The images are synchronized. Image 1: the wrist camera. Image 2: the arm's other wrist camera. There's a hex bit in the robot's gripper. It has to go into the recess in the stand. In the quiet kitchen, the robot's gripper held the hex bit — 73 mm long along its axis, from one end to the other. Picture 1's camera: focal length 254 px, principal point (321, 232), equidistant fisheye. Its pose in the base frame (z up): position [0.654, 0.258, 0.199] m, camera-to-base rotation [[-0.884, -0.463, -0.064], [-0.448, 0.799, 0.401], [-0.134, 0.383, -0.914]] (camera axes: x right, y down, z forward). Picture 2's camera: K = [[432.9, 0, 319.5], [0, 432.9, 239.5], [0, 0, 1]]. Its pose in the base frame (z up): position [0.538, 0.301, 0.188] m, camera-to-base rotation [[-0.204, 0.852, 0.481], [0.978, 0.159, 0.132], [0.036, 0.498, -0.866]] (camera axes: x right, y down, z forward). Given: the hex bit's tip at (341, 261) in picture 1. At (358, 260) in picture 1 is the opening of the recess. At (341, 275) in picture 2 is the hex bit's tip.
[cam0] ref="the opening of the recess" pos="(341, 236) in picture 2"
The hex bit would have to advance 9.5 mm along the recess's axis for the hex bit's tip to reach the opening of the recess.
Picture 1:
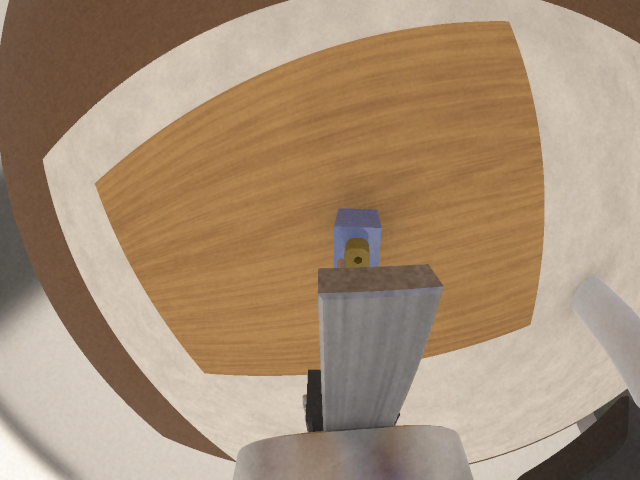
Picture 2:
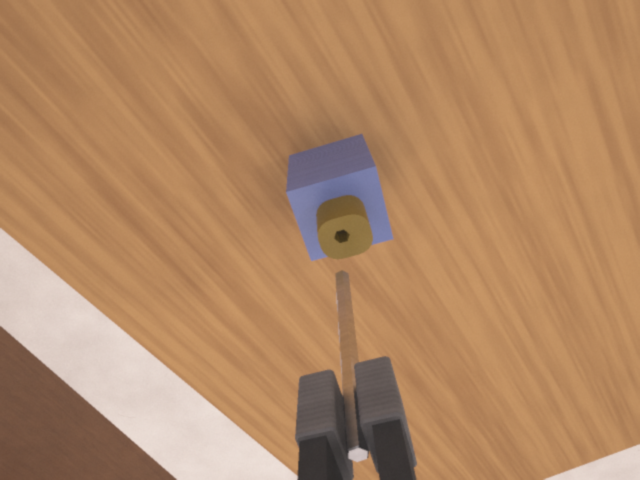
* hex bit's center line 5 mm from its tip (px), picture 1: (341, 265)
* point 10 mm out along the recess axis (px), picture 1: (358, 267)
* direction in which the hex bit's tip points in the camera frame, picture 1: [0.09, -0.36, 0.93]
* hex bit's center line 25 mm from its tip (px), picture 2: (345, 318)
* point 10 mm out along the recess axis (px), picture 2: (344, 250)
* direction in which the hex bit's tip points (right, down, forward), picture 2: [0.00, -0.47, 0.88]
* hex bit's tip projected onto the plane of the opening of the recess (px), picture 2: (339, 261)
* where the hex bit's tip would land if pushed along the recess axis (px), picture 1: (342, 254)

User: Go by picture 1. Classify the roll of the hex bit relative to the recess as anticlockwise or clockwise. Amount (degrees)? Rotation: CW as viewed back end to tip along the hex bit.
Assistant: 12.4° anticlockwise

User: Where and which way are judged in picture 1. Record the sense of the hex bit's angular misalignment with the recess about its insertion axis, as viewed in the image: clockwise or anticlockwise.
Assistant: anticlockwise

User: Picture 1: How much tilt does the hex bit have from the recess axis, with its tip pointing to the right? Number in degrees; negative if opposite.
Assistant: -2.4
